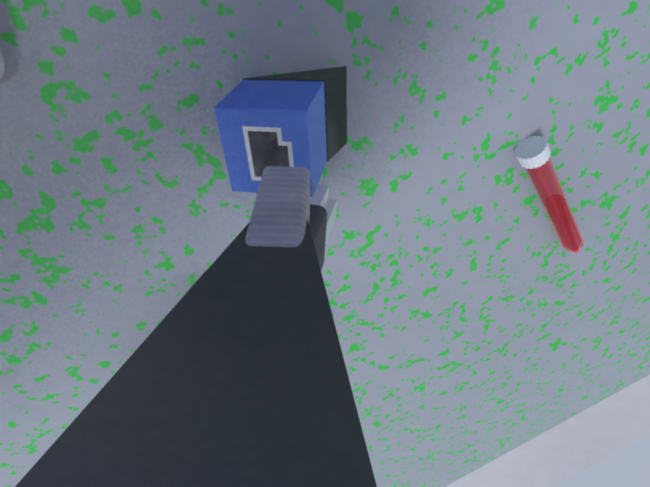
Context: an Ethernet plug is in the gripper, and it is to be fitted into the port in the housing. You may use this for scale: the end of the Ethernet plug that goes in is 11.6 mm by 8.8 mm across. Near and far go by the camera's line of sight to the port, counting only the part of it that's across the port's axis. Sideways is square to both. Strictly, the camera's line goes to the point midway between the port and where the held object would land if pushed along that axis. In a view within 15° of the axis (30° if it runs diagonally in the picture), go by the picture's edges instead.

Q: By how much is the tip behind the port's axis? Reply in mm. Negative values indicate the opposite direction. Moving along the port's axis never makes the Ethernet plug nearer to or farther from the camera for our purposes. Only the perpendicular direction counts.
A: 4.9
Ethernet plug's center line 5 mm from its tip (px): (310, 213)
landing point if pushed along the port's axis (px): (316, 200)
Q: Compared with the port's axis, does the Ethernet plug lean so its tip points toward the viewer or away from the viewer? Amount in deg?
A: away, 8°
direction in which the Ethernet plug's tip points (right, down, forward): [0.19, -0.50, 0.84]
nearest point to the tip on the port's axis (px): (262, 159)
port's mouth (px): (265, 155)
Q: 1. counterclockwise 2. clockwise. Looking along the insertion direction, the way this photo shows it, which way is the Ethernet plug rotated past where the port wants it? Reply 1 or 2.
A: 2
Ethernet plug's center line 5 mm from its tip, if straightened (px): (310, 216)
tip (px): (314, 205)
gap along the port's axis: 2.3 mm
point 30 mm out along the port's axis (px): (216, 230)
